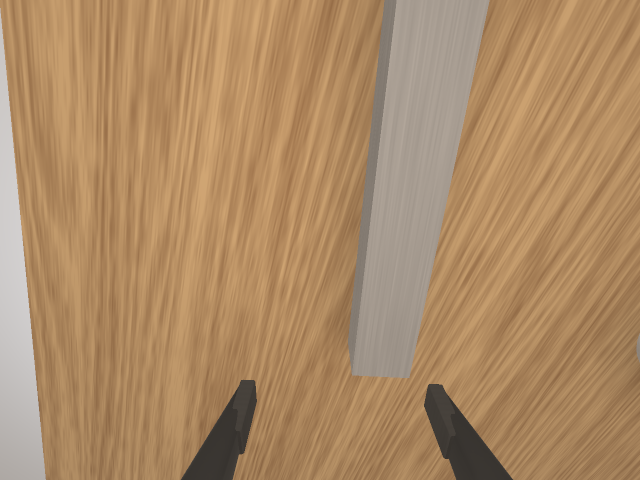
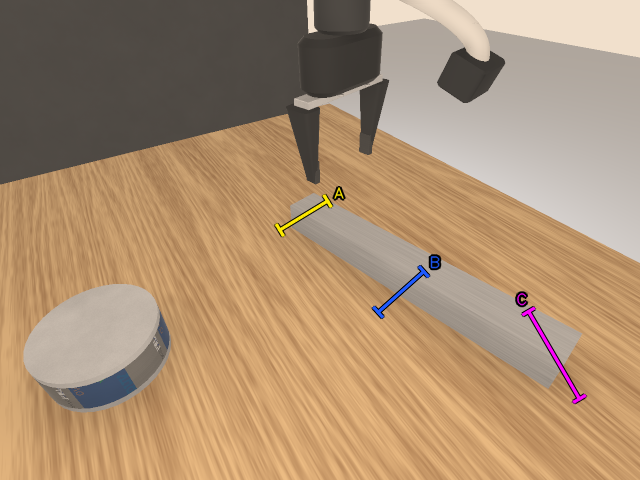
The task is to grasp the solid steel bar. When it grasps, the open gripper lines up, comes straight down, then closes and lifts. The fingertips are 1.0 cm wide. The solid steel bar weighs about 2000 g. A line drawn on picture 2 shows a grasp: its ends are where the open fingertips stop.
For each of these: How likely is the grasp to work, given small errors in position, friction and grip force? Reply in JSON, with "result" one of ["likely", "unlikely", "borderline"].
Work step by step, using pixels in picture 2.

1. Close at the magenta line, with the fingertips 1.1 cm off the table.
Open fingertips: (528, 311) and (579, 398)
Way in: clear.
The fingers overlap it by 1.7 cm from their tips.
They meet a corner or a slope.
That's too steep for friction to hold.
Answer: {"result": "unlikely"}
